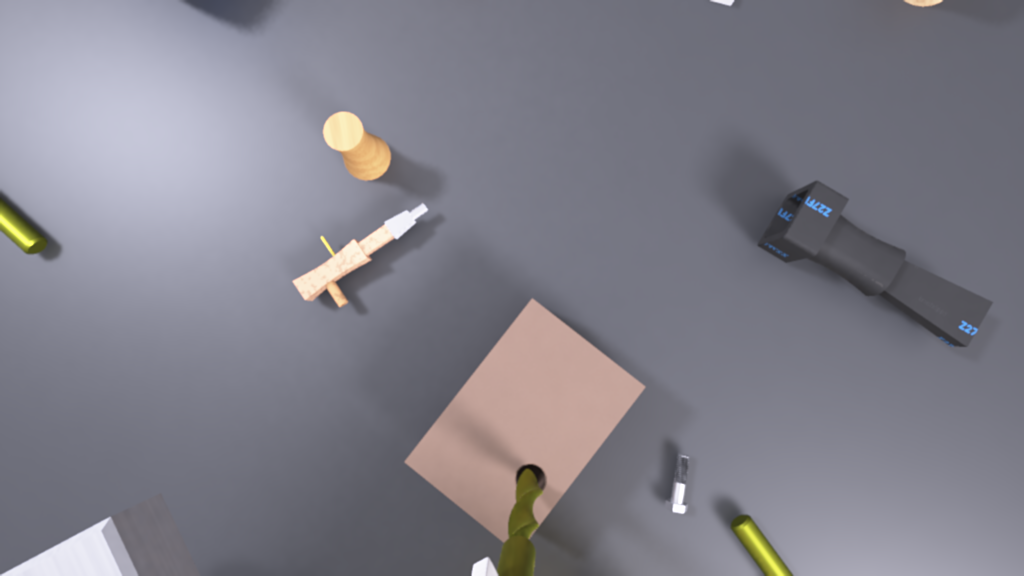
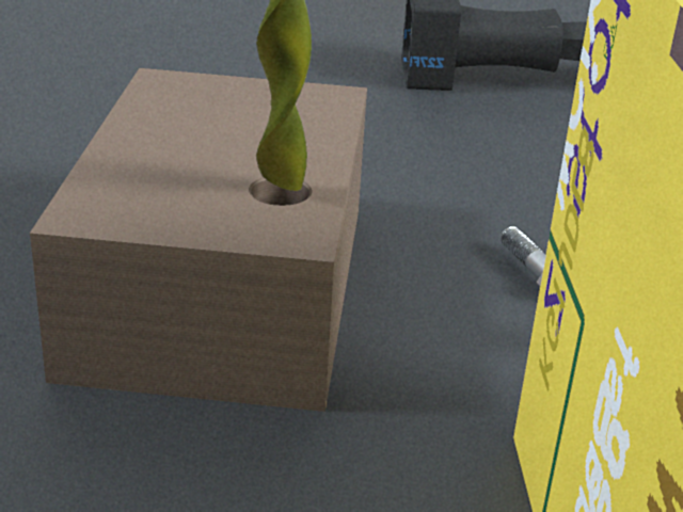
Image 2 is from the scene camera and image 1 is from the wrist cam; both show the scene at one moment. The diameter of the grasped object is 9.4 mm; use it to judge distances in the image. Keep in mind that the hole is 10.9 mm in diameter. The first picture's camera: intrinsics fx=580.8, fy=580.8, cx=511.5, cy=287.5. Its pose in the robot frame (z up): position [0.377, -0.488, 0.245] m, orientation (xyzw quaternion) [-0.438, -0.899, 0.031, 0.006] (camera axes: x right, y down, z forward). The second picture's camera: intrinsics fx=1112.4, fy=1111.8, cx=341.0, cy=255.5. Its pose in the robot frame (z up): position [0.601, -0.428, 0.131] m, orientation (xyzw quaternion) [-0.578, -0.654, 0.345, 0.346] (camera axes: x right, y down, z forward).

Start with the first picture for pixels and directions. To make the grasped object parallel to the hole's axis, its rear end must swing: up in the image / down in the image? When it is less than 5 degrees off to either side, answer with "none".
Up
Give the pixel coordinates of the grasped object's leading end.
(531, 481)
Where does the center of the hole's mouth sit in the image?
(530, 479)
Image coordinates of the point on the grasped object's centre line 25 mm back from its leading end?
(525, 513)
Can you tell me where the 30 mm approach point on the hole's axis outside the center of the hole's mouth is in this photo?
(532, 505)
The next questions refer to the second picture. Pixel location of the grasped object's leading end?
(281, 179)
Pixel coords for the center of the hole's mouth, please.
(280, 190)
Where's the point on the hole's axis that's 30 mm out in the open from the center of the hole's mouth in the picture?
(284, 36)
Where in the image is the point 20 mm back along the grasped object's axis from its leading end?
(283, 87)
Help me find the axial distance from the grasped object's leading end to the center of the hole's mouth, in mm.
2.2
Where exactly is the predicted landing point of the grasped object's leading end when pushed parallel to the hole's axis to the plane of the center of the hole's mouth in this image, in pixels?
(280, 189)
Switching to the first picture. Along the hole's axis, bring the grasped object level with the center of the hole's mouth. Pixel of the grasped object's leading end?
(530, 479)
